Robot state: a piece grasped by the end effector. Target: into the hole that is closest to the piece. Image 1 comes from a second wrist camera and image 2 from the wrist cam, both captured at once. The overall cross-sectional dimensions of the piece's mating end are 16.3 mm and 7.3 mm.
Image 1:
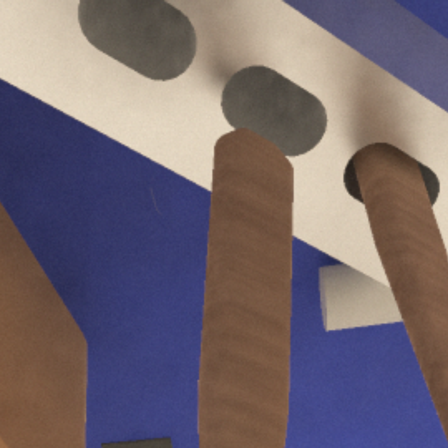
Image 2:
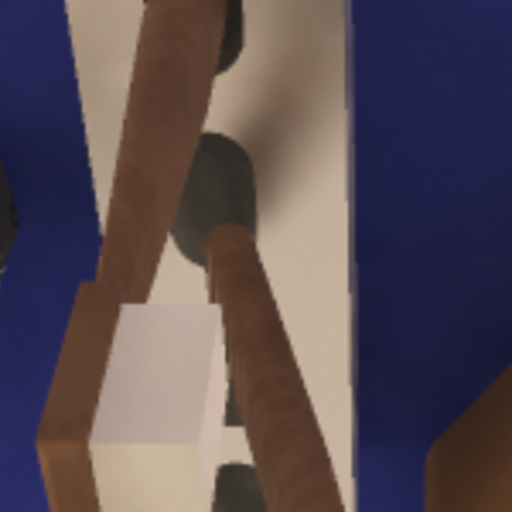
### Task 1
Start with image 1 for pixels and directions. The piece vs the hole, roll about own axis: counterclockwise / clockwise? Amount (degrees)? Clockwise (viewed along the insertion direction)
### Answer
0.0°

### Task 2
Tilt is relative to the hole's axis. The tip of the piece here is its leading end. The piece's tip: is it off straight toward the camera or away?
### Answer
Toward, by 10.7°.

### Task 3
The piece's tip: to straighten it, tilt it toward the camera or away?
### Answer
Away, by 10.7°.

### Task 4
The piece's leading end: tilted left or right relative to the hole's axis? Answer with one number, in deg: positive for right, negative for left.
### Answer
8.6

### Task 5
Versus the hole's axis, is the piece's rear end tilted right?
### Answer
No

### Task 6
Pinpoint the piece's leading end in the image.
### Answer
(255, 144)

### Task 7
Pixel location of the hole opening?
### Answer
(274, 112)

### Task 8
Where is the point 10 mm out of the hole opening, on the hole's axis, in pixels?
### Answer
(279, 140)

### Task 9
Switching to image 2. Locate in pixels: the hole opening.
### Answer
(211, 203)

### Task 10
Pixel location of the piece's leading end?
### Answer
(227, 262)

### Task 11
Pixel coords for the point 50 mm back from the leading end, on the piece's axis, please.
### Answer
(291, 465)

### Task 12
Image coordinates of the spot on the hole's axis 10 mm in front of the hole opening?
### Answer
(205, 237)

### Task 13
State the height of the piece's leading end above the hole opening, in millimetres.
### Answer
10.3 mm

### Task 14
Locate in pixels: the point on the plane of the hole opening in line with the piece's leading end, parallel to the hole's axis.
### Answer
(232, 226)

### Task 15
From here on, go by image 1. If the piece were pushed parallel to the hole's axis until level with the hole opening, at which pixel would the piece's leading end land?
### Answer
(250, 115)
